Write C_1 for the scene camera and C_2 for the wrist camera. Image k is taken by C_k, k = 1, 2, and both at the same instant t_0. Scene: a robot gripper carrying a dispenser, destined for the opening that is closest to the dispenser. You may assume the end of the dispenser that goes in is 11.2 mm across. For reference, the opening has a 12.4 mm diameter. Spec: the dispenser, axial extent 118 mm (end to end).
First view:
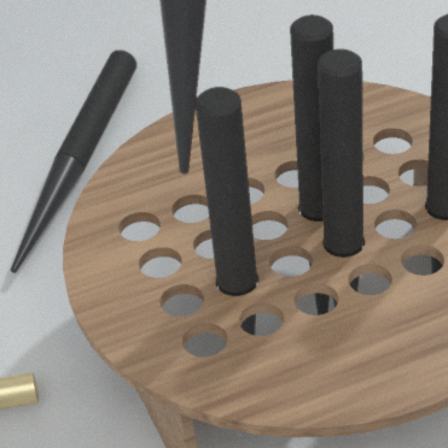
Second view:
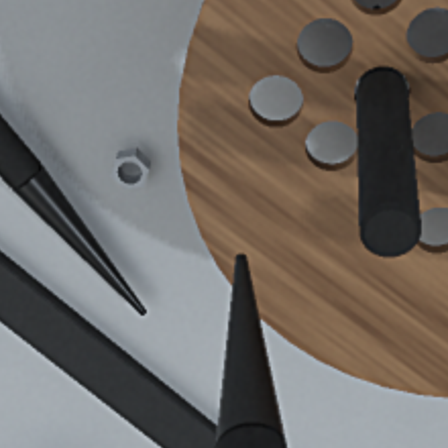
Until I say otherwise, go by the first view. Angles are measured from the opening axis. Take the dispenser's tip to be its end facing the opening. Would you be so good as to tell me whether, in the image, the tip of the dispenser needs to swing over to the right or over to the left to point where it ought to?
It needs to swing 6° over to the right.

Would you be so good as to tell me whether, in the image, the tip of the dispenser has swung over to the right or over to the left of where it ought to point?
It has swung 6° over to the left.

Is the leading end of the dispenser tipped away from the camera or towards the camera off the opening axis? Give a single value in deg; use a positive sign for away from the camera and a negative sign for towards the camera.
-2

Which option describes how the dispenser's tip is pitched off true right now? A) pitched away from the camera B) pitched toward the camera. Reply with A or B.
B

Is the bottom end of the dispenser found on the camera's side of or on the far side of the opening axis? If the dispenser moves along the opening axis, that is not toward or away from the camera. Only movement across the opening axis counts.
camera's side
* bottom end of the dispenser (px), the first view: (184, 171)
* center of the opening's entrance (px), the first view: (204, 340)
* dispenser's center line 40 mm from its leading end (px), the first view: (183, 21)
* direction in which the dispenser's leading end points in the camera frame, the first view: [-0.07, 0.70, 0.71]
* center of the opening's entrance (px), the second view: (275, 102)
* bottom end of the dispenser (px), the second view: (241, 258)
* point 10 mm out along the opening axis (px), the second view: (273, 120)
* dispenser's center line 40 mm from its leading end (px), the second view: (248, 394)
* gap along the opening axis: 64.7 mm
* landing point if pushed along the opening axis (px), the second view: (259, 115)
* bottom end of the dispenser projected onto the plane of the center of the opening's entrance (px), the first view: (209, 353)

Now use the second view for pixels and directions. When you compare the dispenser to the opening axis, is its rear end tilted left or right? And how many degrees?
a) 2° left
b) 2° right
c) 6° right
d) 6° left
c
